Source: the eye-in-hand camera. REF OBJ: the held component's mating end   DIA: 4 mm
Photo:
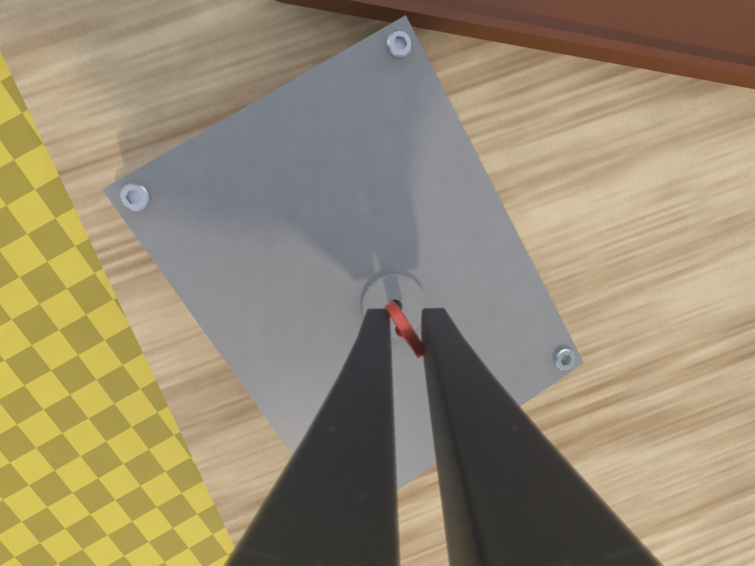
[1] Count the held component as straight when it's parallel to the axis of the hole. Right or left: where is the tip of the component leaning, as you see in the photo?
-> right

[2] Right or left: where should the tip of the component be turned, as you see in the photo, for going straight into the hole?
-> left

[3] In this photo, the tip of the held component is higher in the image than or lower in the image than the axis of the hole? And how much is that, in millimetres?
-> Lower, 4.4 mm

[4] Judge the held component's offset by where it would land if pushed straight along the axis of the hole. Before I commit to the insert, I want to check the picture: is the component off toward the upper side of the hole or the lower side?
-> It's off toward the lower side in the picture.

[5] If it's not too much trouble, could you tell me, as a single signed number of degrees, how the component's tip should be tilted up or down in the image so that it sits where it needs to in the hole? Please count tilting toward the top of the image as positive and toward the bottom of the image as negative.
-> +14°

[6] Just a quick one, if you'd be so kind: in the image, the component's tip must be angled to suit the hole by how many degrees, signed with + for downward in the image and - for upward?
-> -14°

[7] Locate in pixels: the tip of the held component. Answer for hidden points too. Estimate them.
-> x=402, y=329

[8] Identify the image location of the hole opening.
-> x=394, y=307

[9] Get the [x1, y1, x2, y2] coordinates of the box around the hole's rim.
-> [387, 299, 402, 314]

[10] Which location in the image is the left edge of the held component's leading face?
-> x=394, y=330

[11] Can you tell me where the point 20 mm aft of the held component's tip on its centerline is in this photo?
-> x=406, y=329

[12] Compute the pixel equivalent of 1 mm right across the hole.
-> 3.6

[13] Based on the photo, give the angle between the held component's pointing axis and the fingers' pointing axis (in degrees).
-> 29°

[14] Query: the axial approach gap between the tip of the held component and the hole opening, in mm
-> 8.2 mm

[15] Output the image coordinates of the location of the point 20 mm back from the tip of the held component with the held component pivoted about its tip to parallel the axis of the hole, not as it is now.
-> x=425, y=351

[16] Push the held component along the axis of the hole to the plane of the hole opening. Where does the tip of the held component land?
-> x=395, y=322
